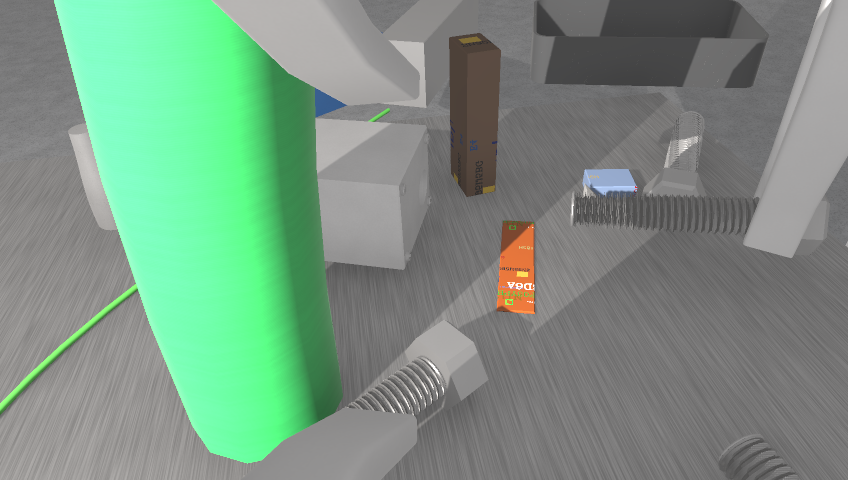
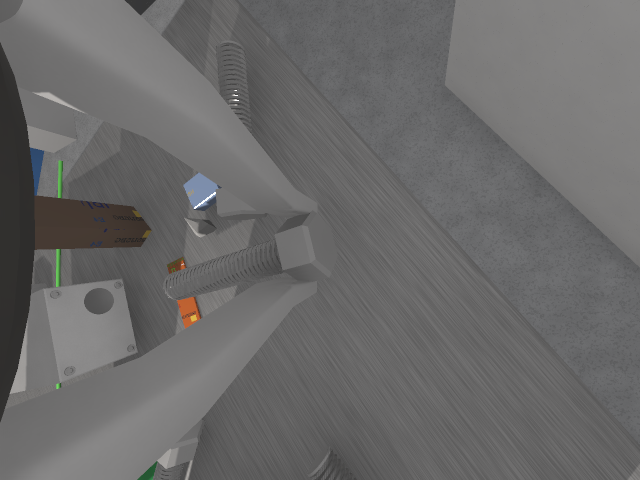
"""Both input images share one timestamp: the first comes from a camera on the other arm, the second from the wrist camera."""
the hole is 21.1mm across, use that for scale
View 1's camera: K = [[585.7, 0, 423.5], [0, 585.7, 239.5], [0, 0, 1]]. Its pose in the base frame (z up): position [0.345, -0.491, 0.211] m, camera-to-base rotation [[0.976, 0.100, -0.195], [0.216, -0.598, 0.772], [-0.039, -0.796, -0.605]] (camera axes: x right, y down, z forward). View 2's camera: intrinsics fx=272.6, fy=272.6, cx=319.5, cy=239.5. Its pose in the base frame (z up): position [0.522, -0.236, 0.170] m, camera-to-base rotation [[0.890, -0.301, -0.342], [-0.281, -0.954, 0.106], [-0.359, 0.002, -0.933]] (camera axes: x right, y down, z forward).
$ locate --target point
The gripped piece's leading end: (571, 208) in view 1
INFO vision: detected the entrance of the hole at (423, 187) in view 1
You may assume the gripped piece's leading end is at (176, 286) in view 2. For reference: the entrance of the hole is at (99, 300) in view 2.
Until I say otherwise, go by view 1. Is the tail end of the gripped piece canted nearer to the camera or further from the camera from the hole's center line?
nearer

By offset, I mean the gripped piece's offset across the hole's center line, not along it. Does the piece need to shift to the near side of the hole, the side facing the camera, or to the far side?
far

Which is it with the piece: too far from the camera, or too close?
Too close to the camera, 7.7 mm.

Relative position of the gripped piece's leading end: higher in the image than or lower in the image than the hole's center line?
lower

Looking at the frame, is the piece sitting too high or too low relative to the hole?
Too low

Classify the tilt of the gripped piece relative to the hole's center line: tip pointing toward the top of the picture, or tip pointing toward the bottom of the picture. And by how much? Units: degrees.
2.7° down
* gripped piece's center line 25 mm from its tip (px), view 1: (620, 210)
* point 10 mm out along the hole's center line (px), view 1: (440, 189)
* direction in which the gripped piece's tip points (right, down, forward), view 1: [-0.96, -0.06, 0.27]
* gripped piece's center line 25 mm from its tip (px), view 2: (201, 279)
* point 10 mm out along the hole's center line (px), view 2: (107, 298)
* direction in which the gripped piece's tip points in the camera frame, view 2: [-0.87, 0.26, 0.42]
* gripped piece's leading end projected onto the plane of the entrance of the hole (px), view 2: (101, 312)
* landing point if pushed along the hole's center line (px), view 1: (419, 195)

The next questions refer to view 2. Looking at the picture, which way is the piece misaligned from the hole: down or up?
Down

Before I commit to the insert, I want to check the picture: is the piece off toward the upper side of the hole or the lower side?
It's off toward the lower side in the picture.
